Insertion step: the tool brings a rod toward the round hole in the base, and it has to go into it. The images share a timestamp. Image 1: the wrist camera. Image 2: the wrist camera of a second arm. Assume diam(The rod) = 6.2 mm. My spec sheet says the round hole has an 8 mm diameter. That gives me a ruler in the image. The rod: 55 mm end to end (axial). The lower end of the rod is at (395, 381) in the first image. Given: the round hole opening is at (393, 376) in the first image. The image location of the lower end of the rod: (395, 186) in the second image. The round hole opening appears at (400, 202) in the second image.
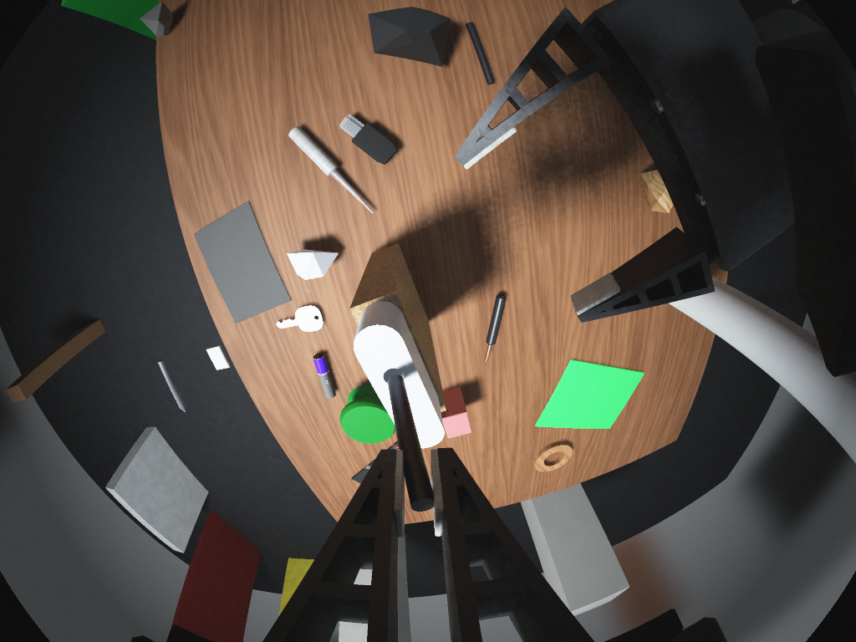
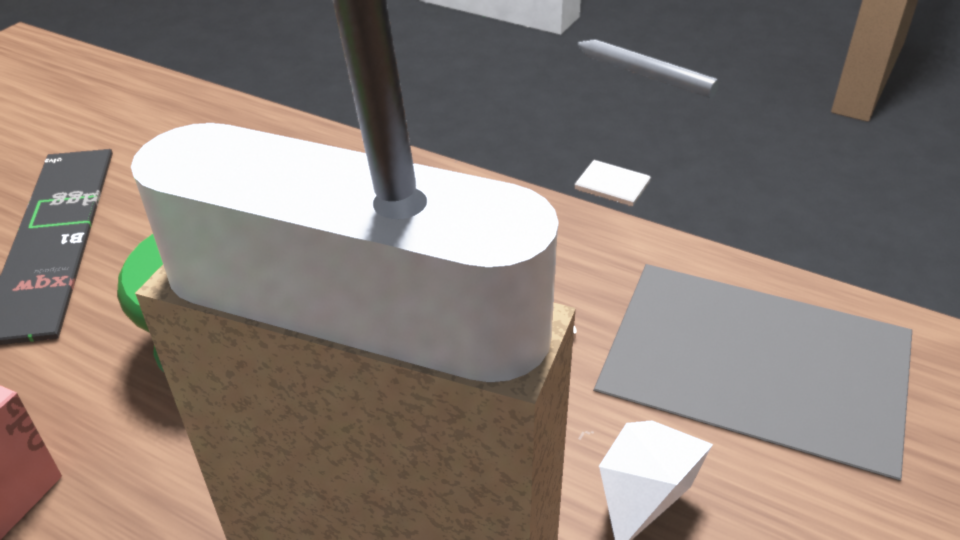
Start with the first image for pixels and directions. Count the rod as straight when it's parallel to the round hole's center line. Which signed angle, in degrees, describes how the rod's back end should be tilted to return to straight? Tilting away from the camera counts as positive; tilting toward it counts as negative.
+2°
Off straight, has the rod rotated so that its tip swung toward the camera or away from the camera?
Away from the camera
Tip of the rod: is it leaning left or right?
Left.
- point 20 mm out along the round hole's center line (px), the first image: (393, 411)
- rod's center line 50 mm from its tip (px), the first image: (419, 488)
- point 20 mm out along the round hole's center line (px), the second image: (388, 79)
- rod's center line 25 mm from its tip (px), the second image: (366, 34)
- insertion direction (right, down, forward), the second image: [0.02, 0.75, 0.66]
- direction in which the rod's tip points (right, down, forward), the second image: [0.07, 0.67, 0.74]
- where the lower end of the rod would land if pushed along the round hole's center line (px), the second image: (396, 205)
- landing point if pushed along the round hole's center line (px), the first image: (395, 376)
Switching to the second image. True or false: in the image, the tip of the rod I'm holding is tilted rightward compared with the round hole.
True
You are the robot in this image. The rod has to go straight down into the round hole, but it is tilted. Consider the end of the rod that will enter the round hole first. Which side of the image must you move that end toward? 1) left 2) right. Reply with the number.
1
